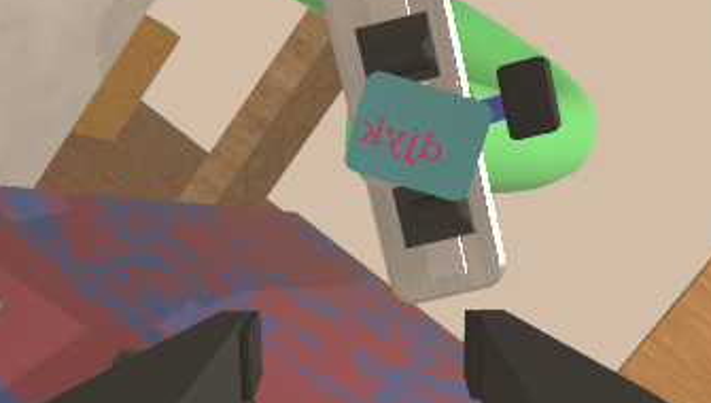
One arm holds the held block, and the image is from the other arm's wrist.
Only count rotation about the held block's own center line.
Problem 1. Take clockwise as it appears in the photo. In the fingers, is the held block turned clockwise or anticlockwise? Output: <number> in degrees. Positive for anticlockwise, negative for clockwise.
-29.7
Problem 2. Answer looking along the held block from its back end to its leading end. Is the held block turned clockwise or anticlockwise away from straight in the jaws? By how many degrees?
29.7 degrees anticlockwise
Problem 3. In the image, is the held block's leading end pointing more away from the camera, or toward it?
toward
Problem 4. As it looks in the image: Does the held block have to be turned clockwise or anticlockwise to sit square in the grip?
anticlockwise
